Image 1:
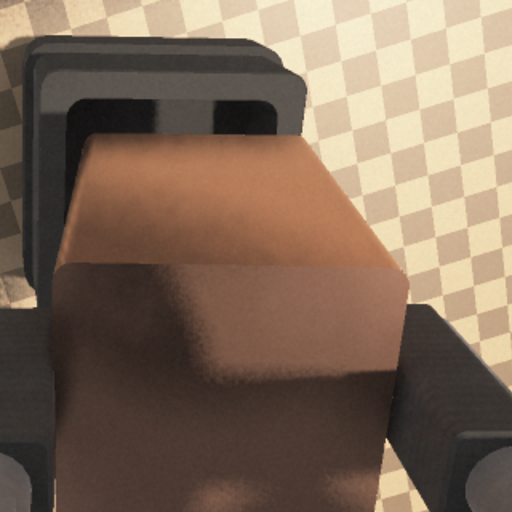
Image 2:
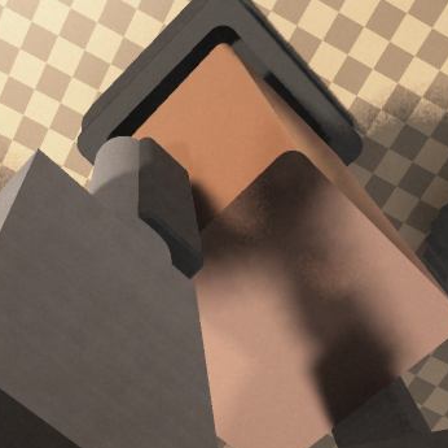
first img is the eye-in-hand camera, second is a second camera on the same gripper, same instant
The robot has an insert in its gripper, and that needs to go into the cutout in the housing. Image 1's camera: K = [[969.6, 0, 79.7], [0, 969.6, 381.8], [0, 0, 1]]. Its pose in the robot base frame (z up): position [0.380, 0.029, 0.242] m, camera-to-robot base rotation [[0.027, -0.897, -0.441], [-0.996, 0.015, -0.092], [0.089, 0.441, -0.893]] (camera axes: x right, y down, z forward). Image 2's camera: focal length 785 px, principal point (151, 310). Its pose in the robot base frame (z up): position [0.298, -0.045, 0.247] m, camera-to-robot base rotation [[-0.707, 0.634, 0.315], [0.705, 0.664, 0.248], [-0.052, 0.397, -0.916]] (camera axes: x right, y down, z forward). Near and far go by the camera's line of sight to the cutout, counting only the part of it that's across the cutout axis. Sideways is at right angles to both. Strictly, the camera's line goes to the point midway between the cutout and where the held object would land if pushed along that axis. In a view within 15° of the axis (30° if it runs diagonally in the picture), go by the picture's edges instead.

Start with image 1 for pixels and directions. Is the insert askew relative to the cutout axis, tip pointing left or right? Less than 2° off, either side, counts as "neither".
right
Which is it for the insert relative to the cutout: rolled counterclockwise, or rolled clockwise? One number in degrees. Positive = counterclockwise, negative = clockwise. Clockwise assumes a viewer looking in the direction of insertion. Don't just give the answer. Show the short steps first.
Across its tip, its midline runs from (83, 241) to (298, 244)
Matched to the cutout, that would run from (83, 238) to (298, 247)
So it's rolled about 2° counterclockwise
Answer: 2
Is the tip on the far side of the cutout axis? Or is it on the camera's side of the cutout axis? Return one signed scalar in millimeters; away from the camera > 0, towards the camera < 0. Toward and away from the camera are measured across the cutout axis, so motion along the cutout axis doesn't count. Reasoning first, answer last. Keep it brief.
Tip at (190, 242), cutout at (167, 205)
Gap along the axis ≈ 26.1 mm
Pushed straight in, it lands at (167, 204)
Its miss has a component of 0.1 px towards the camera
Scale that way ≈ 4.4 px/mm
Offset = 0.1 / 4.4 = 0.0 mm
Answer: 0.0
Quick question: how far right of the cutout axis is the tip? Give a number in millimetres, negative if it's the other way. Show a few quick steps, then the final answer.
Tip at (190, 242), cutout at (167, 205)
Gap along the axis ≈ 26.1 mm
Pushed straight in, it lands at (167, 204)
Its miss has a component of 0.2 px right
Scale that way ≈ 4.69 px/mm
Offset = 0.2 / 4.69 = 0.0 mm
Answer: 0.0
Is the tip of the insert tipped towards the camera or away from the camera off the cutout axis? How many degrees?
5° away
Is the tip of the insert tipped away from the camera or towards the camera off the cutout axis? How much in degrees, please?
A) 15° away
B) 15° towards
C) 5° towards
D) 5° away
D
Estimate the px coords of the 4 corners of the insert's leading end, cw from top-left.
(83, 133), (309, 135), (288, 343), (83, 339)
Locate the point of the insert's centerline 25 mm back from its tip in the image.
(197, 287)
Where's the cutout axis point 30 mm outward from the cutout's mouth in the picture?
(194, 249)
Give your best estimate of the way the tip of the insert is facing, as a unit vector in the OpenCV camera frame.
[0.05, -0.43, 0.90]
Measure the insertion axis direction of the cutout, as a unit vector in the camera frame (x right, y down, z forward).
[-0.09, -0.44, 0.89]
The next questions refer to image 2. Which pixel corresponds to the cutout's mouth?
(218, 145)
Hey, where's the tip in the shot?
(221, 168)
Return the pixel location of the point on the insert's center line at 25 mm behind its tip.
(236, 209)
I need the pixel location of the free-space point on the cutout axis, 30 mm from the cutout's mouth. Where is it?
(222, 172)
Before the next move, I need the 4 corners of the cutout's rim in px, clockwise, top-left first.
(223, 17), (339, 146), (214, 258), (99, 144)
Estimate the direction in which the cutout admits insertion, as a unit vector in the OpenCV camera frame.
[0.05, -0.40, 0.92]
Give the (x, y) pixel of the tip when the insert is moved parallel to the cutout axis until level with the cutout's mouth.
(218, 145)
